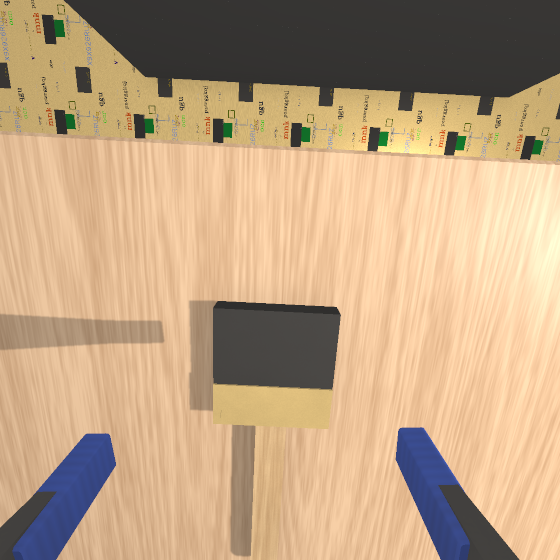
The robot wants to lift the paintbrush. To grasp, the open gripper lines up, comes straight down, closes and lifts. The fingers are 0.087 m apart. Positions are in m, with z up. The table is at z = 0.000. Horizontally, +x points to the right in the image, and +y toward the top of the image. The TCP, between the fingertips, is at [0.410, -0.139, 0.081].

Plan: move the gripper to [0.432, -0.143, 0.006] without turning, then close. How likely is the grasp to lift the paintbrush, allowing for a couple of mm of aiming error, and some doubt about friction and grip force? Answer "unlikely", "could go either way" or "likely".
unlikely

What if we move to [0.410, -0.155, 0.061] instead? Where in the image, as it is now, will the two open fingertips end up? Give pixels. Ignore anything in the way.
[149, 438] and [371, 434]

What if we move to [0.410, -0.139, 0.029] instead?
[174, 360] and [354, 356]
